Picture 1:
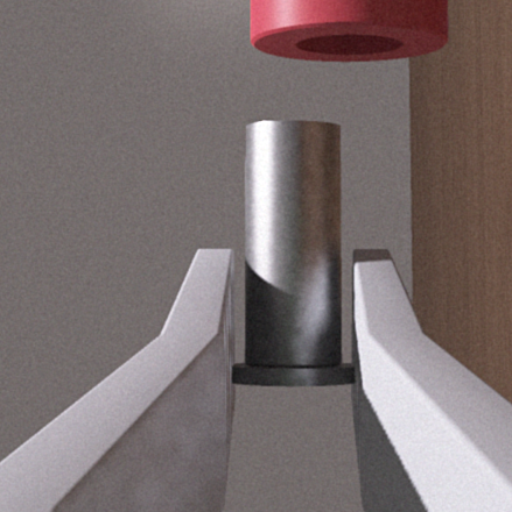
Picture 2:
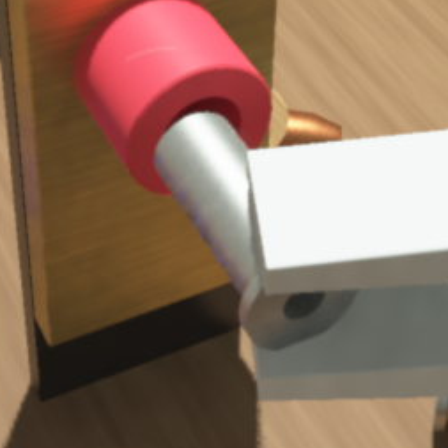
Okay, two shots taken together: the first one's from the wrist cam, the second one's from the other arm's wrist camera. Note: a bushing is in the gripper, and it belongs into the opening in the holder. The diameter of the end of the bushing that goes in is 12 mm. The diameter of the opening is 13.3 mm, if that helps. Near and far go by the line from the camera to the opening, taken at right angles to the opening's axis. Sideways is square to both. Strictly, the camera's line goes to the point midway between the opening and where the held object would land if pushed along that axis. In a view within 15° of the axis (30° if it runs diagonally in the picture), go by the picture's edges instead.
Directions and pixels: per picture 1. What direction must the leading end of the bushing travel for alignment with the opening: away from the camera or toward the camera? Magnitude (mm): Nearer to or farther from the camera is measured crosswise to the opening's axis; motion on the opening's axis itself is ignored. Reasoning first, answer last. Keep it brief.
Picture 1: tip at [293, 126], opening at [349, 45]
Picture 2: tip at [193, 147], opening at [201, 133]
Let g be the gap along the axis, d the offset away from picture 1's camera, and s the offset to the right in picture 1
s ≈ -7.0 mm
In picture 1 it looks 10.3 mm out along the axis: 0.98 g + 0.19 d = 10.3
In picture 2 it looks -2.2 mm across the axis (right is positive): -0.9 d - 0.44 s = -2.2
Solving: g = 9.4 mm, d = 5.9 mm
So: Toward, 5.9 mm
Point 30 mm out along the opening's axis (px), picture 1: [351, 291]
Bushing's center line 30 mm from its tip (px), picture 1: [293, 368]
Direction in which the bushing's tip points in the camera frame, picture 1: [0.00, -0.99, 0.16]
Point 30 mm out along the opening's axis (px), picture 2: [300, 266]
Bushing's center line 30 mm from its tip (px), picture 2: [297, 293]
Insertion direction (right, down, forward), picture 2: [-0.45, -0.54, 0.71]
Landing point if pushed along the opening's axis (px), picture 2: [164, 108]
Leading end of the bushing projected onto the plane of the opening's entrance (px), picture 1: [293, 54]
